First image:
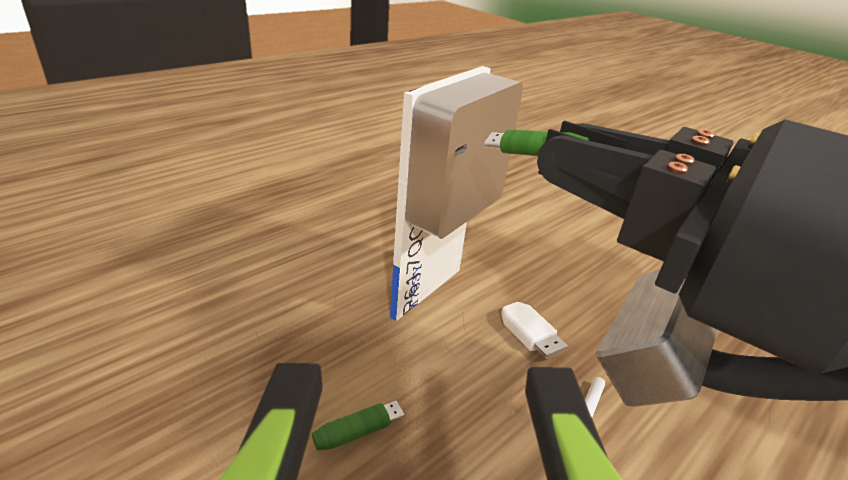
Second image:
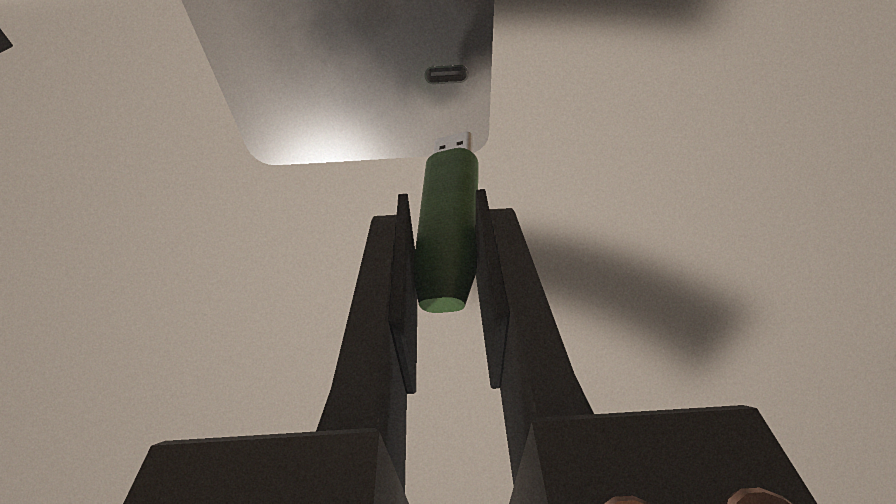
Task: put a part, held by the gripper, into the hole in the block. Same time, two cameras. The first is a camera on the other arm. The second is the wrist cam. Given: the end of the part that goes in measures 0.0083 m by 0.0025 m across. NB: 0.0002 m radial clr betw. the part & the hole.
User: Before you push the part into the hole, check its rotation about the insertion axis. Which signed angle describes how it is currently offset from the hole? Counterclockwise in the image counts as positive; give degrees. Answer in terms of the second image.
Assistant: +17°
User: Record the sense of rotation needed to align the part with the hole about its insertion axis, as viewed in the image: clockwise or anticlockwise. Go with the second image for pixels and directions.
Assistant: clockwise
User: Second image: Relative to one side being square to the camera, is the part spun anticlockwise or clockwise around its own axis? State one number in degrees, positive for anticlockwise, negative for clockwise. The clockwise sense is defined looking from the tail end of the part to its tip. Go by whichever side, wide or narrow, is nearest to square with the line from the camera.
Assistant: 22
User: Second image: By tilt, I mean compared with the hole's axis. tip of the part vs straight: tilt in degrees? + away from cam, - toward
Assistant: -12°
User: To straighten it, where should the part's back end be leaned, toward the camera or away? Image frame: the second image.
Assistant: It should be leaned toward the camera.
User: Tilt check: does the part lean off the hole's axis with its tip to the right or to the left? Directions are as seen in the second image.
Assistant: right
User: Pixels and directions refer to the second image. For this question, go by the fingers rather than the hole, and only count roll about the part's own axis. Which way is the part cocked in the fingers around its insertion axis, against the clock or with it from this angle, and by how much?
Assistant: Against the clock, 18°
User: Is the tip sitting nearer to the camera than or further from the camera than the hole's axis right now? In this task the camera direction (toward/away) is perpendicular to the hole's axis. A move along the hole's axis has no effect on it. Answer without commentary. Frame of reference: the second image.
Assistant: further
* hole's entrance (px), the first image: [460, 149]
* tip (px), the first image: [488, 139]
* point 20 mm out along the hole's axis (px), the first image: [502, 165]
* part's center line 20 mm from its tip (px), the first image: [537, 143]
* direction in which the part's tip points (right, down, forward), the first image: [-0.85, -0.16, 0.49]
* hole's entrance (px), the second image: [446, 74]
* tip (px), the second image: [453, 138]
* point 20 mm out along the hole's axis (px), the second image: [451, 115]
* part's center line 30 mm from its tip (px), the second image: [445, 261]
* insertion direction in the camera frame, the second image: [-0.05, -0.69, 0.72]
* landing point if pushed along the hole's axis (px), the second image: [450, 113]
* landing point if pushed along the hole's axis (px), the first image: [462, 130]
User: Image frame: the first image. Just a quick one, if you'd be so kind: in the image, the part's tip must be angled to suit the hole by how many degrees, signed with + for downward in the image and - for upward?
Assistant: -14°
